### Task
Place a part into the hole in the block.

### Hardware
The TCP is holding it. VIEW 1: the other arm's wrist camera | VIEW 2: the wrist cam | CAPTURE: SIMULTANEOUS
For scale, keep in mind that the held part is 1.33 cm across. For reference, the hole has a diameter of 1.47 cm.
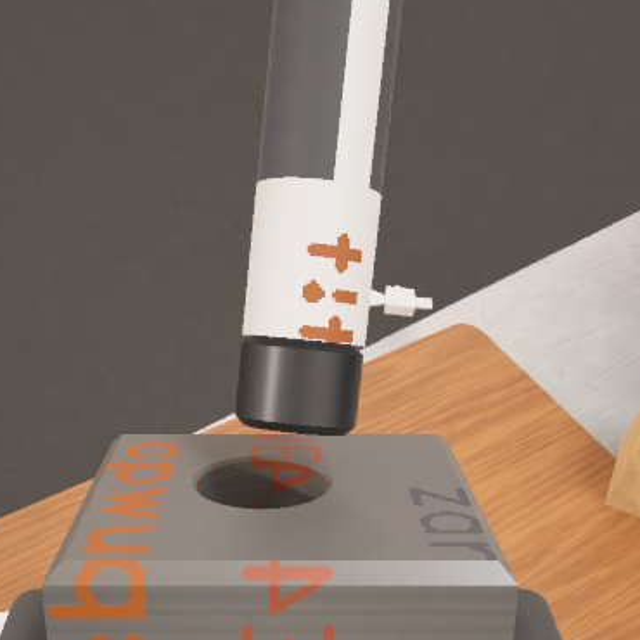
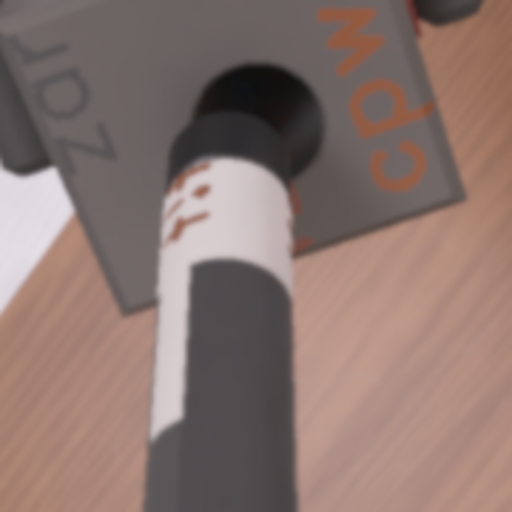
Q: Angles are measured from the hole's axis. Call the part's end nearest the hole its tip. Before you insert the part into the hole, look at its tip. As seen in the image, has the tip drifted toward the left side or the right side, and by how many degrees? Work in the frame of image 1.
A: The left side, 6 degrees
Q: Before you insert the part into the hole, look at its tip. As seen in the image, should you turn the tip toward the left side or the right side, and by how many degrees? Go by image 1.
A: The right side, 6 degrees
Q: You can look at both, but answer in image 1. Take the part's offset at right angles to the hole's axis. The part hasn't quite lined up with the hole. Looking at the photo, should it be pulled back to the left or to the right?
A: It should be pulled back to the left.
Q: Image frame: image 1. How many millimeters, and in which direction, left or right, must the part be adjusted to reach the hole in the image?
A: 3.5 mm, left
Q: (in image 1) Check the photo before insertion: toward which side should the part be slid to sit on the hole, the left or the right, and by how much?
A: The left, 3.5 mm
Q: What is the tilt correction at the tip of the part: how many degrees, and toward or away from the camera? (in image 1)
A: 15° away from the camera
